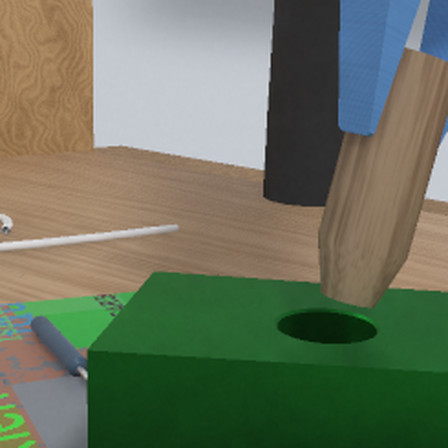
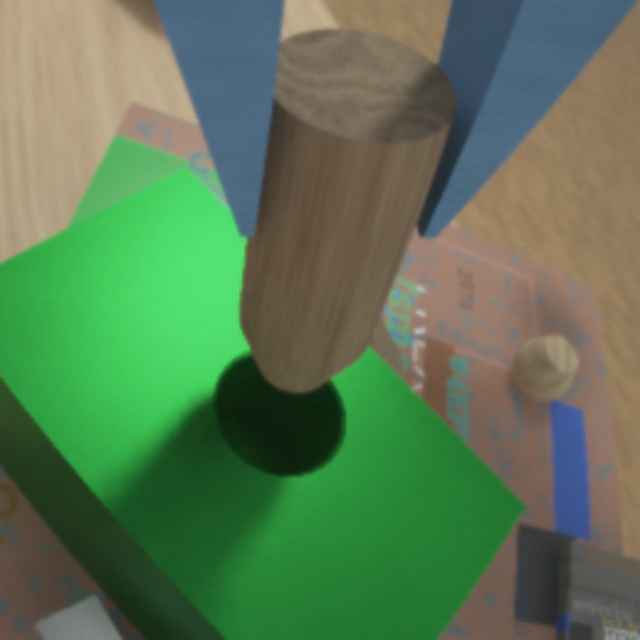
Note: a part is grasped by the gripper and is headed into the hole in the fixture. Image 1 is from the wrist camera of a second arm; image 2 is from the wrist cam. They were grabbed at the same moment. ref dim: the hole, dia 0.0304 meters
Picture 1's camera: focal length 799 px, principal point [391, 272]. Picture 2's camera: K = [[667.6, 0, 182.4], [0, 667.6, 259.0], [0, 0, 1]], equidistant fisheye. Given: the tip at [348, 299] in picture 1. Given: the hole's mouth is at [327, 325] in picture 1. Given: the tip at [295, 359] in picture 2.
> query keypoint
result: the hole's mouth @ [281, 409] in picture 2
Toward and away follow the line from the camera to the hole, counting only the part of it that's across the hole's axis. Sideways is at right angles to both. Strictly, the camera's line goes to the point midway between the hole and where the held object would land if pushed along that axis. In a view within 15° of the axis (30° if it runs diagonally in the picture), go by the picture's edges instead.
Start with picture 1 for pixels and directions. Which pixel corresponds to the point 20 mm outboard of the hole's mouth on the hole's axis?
[331, 261]

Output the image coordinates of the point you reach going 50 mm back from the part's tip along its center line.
[393, 134]

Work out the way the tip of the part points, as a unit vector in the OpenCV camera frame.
[-0.27, 0.96, 0.09]

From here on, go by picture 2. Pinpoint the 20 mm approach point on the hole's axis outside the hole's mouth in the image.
[318, 367]

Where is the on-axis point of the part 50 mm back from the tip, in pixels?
[336, 193]

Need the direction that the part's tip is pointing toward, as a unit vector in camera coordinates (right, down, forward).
[0.00, 0.64, 0.77]

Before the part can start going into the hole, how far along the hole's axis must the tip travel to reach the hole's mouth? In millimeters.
10.1 mm

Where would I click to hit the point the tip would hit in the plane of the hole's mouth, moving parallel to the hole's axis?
[278, 380]

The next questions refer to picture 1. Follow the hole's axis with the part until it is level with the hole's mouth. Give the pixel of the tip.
[345, 331]

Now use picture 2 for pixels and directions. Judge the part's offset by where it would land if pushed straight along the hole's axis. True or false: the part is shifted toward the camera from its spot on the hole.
False

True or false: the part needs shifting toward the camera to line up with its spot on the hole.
True

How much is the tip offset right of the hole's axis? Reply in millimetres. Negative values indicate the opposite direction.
-4.8

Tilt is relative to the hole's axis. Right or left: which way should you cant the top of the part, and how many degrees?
Right, 12 degrees

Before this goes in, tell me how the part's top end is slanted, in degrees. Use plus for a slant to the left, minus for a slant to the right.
+12°

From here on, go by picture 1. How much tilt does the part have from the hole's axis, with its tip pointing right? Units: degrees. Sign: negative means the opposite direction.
-11
